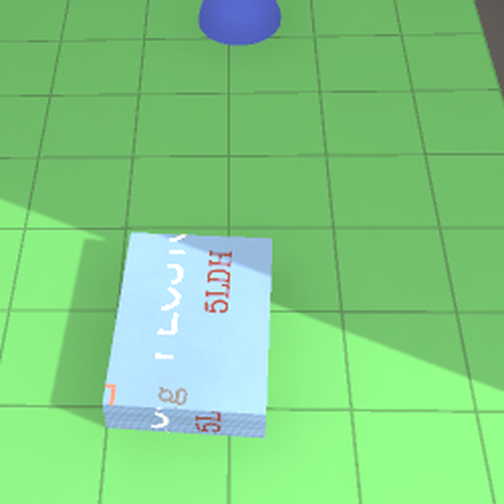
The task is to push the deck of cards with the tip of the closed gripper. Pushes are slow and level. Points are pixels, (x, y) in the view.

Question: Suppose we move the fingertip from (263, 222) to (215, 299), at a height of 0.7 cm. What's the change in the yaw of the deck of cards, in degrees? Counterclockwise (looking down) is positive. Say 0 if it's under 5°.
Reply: 0
